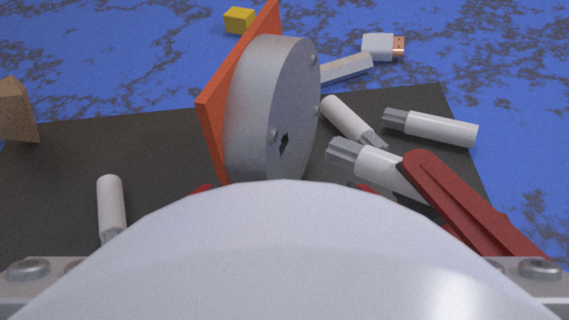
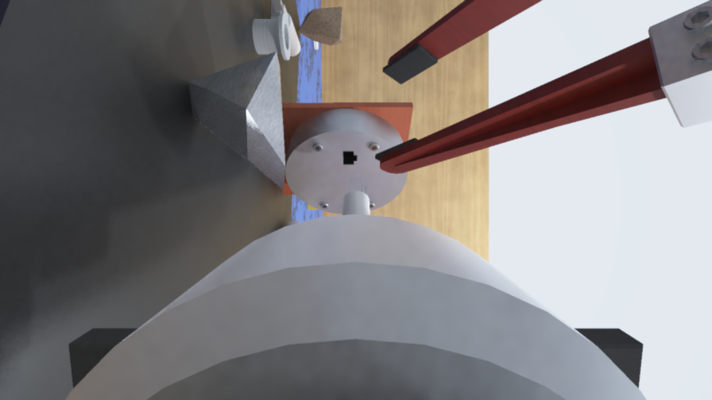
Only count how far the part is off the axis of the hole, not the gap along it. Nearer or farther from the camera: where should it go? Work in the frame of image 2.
farther
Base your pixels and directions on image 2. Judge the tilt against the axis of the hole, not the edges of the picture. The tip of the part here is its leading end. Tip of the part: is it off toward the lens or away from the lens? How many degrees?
Away from the lens, 14°
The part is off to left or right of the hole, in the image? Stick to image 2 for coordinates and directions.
Right
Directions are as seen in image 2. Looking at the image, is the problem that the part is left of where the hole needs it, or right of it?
It's right of it.
